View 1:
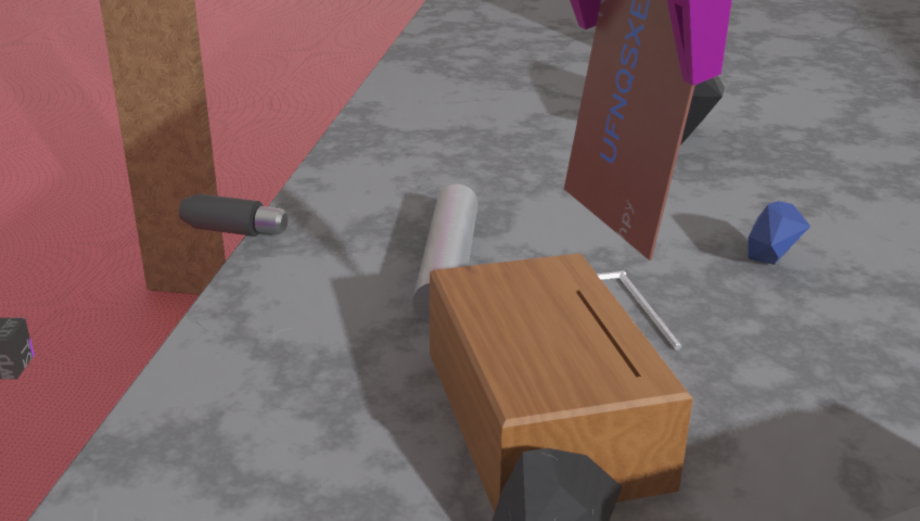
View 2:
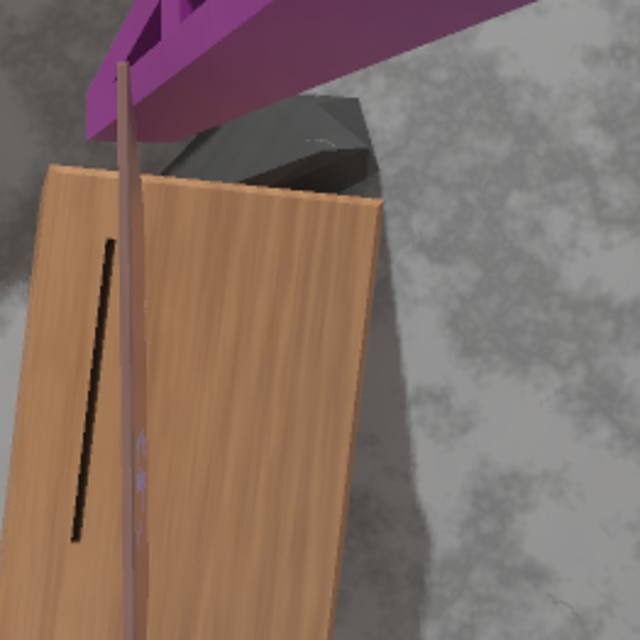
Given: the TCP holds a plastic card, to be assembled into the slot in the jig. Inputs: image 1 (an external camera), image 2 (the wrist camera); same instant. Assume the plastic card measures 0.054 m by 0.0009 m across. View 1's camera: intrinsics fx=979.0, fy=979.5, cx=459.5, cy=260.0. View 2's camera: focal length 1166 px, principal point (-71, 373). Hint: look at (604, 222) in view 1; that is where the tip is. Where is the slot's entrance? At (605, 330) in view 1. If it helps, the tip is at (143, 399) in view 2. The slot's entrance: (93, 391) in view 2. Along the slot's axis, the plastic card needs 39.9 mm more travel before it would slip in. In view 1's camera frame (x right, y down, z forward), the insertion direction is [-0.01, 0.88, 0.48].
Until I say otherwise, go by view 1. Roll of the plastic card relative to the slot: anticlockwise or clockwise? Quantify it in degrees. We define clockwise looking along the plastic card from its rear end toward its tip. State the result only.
7° anticlockwise
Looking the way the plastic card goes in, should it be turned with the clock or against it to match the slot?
With it
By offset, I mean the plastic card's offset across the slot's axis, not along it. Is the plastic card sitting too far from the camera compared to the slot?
No
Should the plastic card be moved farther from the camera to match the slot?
Yes
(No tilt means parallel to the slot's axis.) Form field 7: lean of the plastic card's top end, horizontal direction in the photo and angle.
Right, 7°
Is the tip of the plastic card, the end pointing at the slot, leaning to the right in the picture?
No
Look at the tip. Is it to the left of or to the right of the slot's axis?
left
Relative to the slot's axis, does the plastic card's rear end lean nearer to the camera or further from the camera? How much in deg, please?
5° further
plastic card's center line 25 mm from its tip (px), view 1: (621, 146)
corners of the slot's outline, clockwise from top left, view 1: (574, 290), (579, 290), (640, 375), (635, 376)
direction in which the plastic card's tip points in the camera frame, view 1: [-0.14, 0.90, 0.42]
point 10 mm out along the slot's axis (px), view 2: (98, 392)
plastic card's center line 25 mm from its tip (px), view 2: (140, 406)
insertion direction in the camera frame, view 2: [0.05, 0.00, 1.00]
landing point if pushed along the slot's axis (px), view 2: (114, 394)
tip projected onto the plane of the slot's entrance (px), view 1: (594, 331)
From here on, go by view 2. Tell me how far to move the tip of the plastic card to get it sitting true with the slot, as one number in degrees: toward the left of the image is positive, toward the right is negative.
8°
